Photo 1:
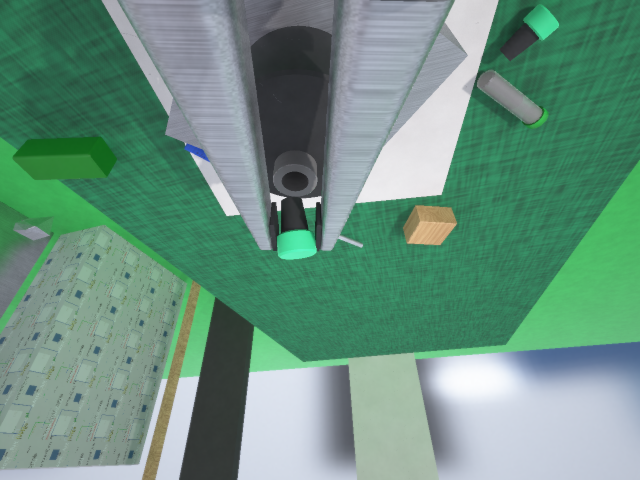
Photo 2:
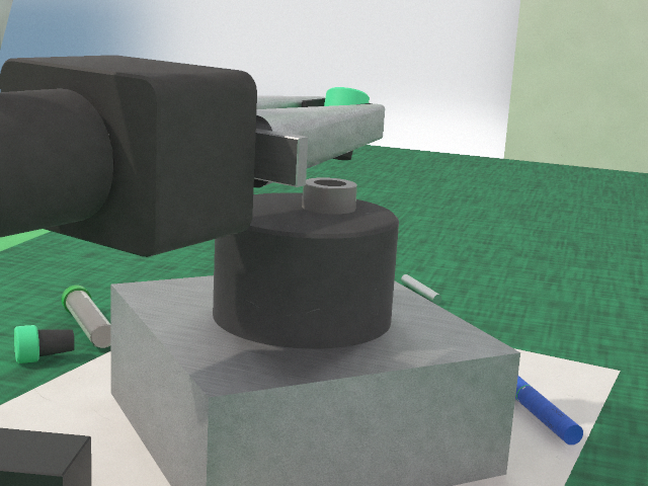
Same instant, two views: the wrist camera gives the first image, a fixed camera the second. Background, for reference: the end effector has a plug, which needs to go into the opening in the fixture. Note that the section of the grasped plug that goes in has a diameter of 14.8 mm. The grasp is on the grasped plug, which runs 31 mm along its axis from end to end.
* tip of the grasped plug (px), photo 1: x=291, y=201
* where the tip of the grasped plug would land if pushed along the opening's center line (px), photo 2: x=336, y=182
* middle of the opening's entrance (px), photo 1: x=295, y=181
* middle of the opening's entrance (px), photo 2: x=330, y=182
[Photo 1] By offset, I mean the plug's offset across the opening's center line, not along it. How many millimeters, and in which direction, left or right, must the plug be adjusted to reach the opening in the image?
2 mm, right
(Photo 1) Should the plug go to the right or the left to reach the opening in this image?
The right
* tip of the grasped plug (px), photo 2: x=338, y=157
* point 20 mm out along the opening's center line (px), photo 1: x=294, y=207
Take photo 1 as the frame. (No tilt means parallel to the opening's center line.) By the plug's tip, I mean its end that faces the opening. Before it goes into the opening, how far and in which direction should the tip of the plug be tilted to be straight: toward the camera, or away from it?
20° away from the camera
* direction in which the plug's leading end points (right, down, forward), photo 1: [-0.12, -0.95, 0.27]
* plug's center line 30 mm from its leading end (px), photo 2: x=347, y=95
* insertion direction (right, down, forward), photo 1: [-0.01, -0.80, 0.60]
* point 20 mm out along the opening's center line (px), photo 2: x=332, y=141
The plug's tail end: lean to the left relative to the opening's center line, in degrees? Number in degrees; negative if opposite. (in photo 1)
-8
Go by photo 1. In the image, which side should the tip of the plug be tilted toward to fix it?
Right
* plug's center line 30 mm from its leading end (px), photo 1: x=297, y=252
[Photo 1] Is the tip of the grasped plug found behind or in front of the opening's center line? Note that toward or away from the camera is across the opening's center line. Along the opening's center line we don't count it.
behind
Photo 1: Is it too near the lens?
No
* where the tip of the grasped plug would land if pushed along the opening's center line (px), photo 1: x=292, y=185
